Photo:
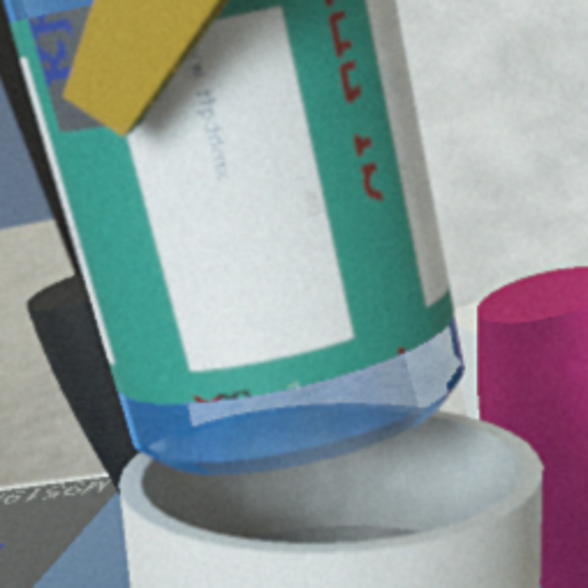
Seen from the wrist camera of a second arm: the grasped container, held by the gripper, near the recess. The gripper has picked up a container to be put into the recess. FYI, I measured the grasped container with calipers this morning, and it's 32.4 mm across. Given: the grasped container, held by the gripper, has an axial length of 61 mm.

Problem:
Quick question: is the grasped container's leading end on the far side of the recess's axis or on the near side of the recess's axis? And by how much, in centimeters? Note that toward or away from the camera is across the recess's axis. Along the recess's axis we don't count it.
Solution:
0.67 cm to the far side
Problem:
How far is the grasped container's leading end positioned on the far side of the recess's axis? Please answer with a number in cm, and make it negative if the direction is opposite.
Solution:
+0.67
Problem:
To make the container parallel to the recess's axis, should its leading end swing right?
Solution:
no
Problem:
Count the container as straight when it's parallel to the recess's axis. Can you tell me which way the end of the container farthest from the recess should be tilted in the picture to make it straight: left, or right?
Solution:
Right
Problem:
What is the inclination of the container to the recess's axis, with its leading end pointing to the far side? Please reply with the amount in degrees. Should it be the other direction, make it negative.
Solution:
-2
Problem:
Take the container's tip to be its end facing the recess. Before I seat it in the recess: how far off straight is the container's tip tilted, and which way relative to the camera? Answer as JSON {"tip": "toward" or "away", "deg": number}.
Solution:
{"tip": "toward", "deg": 2}
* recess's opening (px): (333,468)
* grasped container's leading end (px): (303,418)
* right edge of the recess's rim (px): (519,460)
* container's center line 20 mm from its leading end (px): (253,211)
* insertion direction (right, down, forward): [0.01, 0.91, 0.42]
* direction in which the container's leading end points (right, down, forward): [0.19, 0.90, 0.40]
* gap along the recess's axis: 0.27 cm
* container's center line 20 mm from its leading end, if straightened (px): (292,208)
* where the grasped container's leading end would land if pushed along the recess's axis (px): (305,445)
